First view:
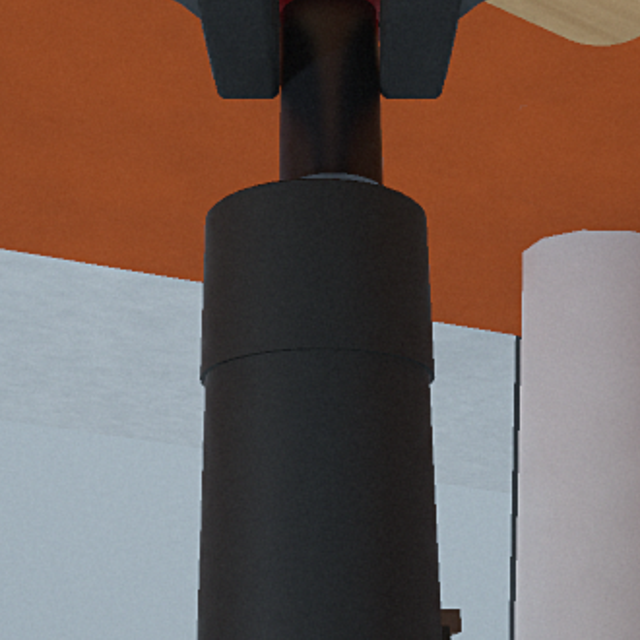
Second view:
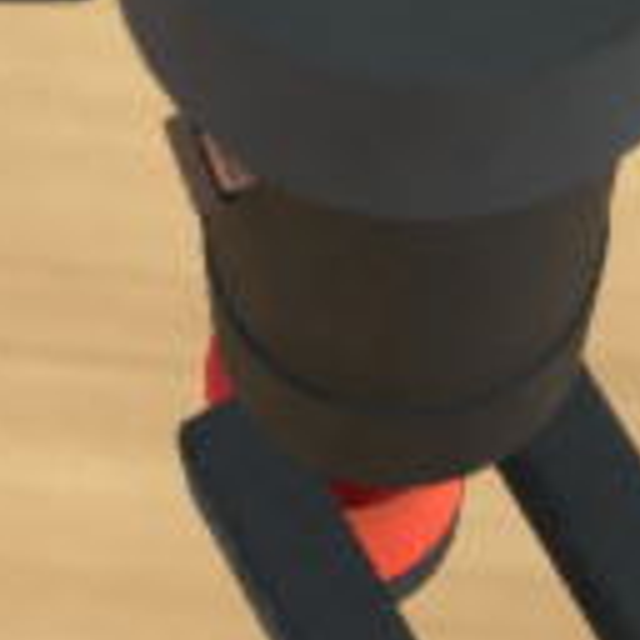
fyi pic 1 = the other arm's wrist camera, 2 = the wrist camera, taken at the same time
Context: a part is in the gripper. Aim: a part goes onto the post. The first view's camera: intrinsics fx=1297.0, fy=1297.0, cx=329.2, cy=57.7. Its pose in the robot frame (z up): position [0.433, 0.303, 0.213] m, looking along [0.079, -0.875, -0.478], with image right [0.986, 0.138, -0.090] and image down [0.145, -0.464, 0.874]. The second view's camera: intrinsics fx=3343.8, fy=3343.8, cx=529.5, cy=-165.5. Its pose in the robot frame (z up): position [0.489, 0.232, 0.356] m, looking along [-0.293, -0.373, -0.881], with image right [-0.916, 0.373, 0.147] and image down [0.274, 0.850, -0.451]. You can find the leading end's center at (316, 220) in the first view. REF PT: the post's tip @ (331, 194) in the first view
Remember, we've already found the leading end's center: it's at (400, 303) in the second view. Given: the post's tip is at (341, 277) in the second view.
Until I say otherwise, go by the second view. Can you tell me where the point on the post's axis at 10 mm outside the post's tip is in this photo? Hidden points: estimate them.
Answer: (342, 228)

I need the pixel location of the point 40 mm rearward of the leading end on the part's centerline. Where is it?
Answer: (415, 73)

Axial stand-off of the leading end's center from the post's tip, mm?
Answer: 4.7 mm

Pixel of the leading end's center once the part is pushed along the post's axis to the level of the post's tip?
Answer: (399, 324)

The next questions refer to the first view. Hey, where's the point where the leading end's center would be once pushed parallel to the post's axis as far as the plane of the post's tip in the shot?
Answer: (315, 178)

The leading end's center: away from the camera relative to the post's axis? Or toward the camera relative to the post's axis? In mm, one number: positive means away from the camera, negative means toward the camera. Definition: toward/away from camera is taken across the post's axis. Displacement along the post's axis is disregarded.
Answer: -4.4

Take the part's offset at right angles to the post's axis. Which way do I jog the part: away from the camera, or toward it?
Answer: away

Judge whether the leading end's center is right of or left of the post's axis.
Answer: Left

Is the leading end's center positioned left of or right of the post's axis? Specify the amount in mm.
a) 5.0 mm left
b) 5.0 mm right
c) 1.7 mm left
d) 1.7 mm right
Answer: c

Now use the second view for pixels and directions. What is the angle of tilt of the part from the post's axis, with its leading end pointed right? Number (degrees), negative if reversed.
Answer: 0
